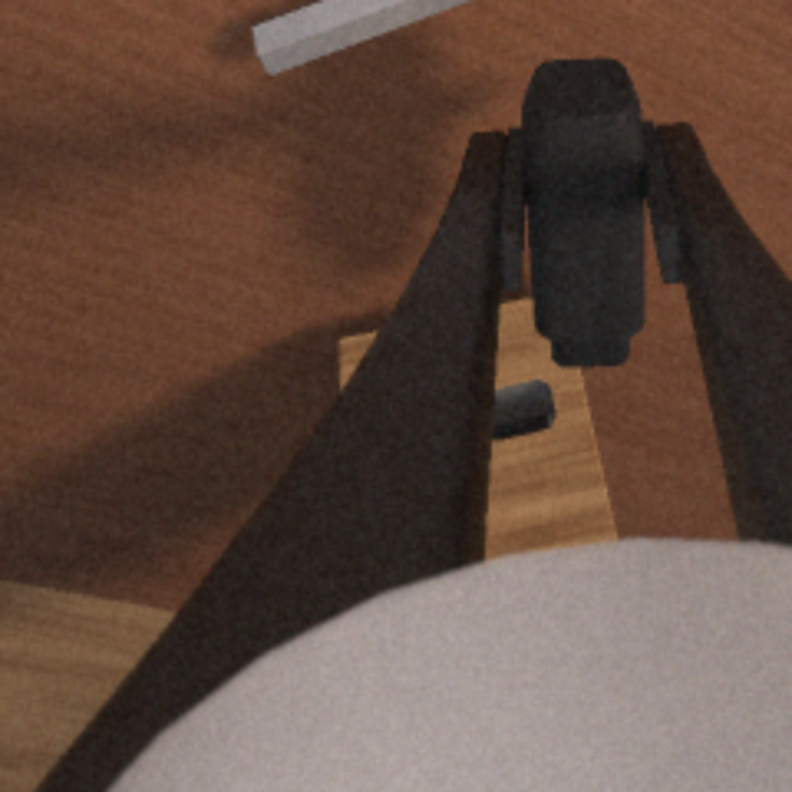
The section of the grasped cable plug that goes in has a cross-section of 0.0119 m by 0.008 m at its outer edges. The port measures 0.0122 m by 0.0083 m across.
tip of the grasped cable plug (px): (589, 343)
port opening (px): (517, 409)
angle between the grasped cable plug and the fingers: 65.6°
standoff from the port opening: 23 mm
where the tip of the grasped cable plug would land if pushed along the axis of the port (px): (597, 429)
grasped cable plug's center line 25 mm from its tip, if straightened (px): (580, 235)
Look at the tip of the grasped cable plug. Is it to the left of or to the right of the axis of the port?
right
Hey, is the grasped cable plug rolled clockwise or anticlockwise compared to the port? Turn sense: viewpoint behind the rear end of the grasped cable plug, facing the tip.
clockwise
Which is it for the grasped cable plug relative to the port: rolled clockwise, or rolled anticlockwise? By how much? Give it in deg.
clockwise, 9.4°
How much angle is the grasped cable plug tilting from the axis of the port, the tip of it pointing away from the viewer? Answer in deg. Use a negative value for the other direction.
-3.5
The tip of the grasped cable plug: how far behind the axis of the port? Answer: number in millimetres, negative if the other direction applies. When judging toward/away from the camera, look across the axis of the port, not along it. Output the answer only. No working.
-5
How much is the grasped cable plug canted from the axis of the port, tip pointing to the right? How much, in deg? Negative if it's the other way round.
-2.2
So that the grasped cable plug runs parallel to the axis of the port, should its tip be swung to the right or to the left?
right
